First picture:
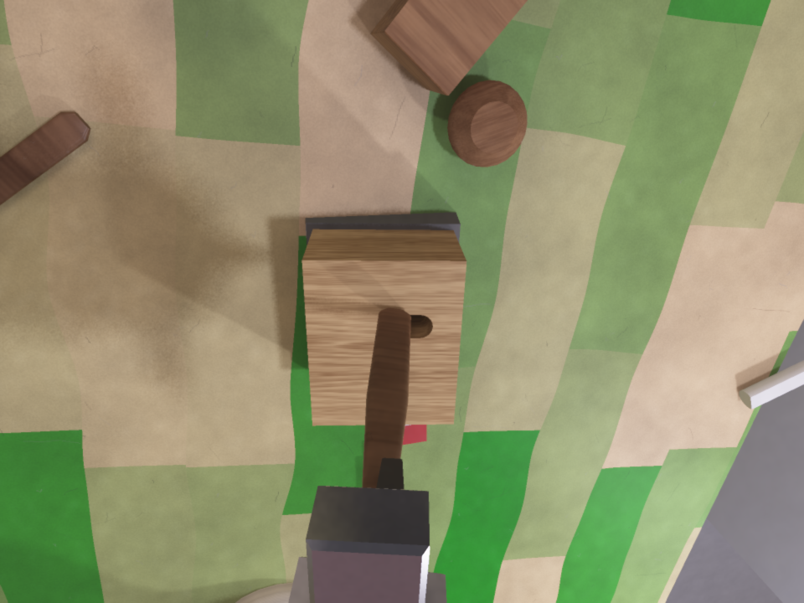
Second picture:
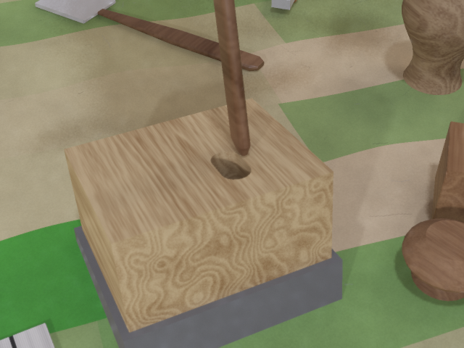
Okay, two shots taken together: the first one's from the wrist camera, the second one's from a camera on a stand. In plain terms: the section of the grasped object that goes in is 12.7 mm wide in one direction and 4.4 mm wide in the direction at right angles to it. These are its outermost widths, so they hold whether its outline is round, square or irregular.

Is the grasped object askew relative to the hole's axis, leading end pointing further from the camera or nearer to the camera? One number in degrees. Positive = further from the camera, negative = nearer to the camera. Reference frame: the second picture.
-3
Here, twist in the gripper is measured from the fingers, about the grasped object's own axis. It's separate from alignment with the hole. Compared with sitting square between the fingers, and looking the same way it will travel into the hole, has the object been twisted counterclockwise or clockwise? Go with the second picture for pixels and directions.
clockwise
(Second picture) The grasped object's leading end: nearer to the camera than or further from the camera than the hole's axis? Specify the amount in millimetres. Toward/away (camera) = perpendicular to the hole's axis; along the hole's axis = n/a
Further, 8.1 mm
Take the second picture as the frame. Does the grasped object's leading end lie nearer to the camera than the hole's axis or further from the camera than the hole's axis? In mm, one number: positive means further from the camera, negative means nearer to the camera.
8.1
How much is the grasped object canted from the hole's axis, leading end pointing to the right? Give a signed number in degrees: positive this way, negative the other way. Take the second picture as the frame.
3
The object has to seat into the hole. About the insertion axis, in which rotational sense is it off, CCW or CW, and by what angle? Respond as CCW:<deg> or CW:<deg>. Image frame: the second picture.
CW:7
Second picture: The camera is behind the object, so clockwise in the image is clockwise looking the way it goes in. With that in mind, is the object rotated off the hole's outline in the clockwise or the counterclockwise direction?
It's rotated off in the clockwise direction.
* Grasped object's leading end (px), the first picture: x=395, y=311
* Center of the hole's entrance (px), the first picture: x=409, y=326
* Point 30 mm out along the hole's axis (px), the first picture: x=414, y=367
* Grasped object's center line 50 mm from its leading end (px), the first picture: x=388, y=386
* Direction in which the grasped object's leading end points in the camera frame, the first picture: [0.03, -0.45, 0.89]
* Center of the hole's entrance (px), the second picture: x=230, y=165
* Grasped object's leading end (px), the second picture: x=241, y=151
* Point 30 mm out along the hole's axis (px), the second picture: x=224, y=86
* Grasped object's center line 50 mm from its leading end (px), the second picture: x=225, y=13
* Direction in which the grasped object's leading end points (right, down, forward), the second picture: [0.11, 0.86, 0.50]
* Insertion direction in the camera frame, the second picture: [0.06, 0.83, 0.55]
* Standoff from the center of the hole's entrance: 0.4 mm
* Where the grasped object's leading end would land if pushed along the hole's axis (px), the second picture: x=241, y=151
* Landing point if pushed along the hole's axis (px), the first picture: x=395, y=311
